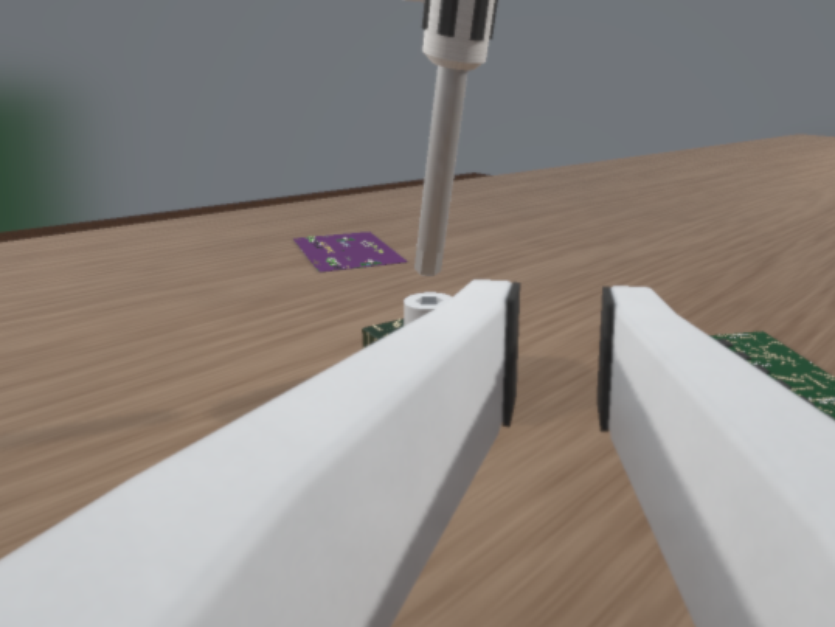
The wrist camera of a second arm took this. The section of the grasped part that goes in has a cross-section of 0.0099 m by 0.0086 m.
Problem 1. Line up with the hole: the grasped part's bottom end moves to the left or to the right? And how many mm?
0 mm
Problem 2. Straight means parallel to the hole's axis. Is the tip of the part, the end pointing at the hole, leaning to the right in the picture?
No
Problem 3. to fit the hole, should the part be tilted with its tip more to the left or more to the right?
right
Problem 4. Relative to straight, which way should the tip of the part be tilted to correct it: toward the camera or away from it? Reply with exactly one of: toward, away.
toward
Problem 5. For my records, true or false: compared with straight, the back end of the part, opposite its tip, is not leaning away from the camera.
True
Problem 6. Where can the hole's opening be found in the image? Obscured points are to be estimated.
(429, 300)
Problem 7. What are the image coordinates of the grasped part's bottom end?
(427, 271)
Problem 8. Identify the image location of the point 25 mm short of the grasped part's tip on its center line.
(435, 209)
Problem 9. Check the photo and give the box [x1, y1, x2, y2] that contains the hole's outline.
[415, 296, 442, 304]
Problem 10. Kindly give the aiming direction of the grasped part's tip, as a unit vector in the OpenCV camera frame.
[-0.18, 0.90, 0.39]
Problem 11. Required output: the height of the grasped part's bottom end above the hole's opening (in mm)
11
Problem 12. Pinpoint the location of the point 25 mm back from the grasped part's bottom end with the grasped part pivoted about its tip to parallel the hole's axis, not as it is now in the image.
(427, 205)
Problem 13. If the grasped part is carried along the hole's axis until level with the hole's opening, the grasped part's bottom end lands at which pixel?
(427, 299)
